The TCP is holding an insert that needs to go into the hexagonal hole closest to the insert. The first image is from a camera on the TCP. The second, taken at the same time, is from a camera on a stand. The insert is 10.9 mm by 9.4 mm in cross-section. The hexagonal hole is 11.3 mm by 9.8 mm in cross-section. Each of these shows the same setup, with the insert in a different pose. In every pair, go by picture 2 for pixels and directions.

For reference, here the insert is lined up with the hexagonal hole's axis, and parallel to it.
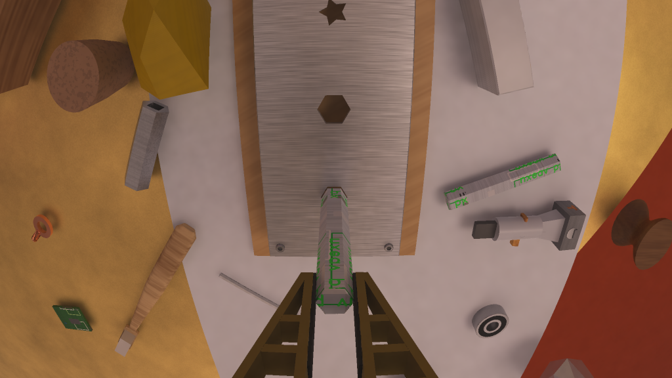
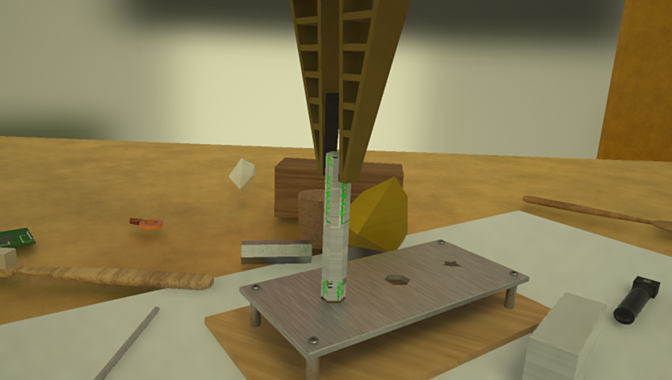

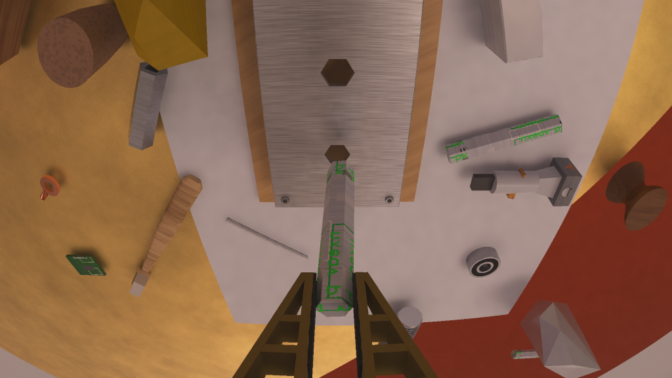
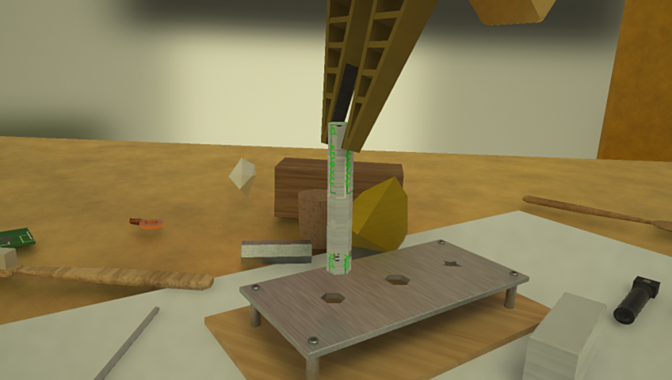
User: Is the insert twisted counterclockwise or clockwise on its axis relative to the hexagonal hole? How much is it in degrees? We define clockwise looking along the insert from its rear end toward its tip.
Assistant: Counterclockwise, 7.5 degrees

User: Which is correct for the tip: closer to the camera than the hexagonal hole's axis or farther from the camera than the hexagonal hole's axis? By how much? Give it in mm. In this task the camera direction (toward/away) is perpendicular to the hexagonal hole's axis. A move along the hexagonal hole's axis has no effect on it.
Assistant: Closer, 0.2 mm

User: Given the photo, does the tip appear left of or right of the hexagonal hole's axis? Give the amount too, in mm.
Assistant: Right, 2.0 mm

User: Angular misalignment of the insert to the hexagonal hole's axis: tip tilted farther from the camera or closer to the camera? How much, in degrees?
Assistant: Closer, 2.3 degrees
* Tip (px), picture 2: (338, 270)
